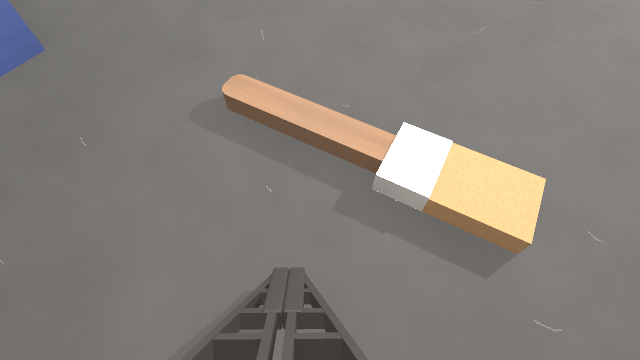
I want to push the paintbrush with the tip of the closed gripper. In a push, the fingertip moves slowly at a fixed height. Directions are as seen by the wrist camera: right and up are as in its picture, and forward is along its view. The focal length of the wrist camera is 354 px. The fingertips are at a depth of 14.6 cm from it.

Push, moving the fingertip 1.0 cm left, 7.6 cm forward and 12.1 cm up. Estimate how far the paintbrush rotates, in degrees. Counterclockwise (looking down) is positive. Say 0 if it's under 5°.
-27

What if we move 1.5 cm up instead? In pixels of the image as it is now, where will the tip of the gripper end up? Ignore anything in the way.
[289, 239]

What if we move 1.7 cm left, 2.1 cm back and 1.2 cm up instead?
[236, 257]
